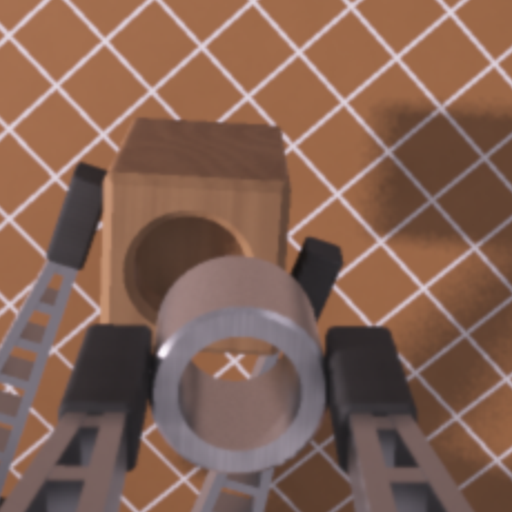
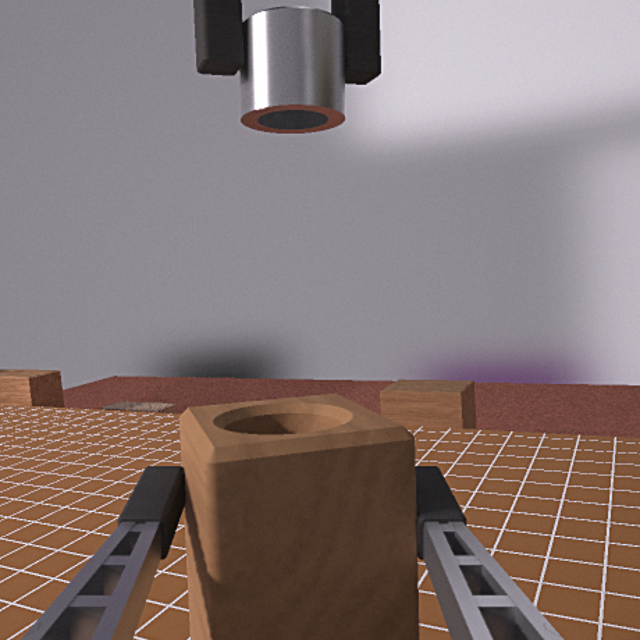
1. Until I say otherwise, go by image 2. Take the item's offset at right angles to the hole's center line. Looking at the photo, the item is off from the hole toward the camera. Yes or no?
No

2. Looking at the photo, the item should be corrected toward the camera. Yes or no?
Yes

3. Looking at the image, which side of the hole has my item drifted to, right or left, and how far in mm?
Right, 5 mm

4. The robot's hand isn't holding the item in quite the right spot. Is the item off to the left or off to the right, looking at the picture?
It's off to the right.

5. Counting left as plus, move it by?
5 mm

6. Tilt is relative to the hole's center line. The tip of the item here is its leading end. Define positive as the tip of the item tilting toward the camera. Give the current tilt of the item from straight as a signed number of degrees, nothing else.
2

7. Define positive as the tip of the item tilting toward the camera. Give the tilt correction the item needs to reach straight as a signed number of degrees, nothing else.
-2
